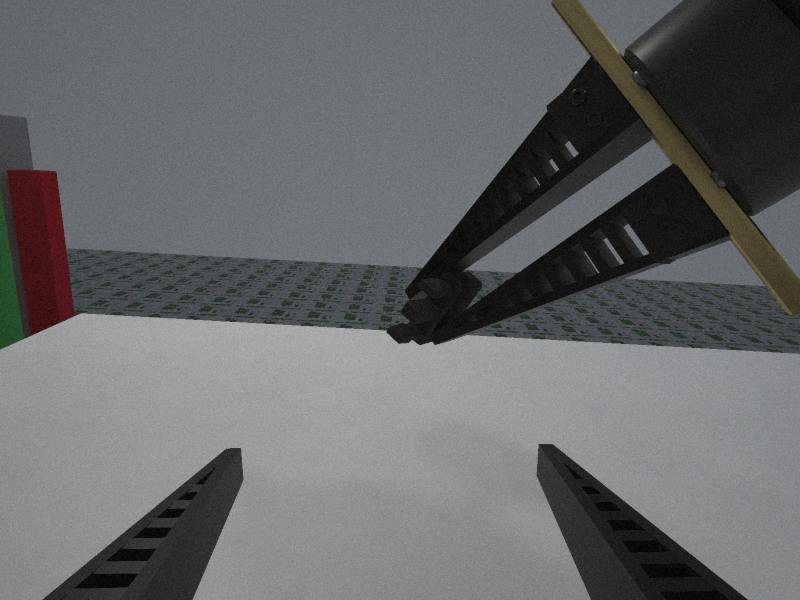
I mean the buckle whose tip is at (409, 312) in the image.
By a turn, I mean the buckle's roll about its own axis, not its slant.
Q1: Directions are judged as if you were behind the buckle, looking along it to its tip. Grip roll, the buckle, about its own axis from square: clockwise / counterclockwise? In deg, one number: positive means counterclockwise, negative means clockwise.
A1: -20
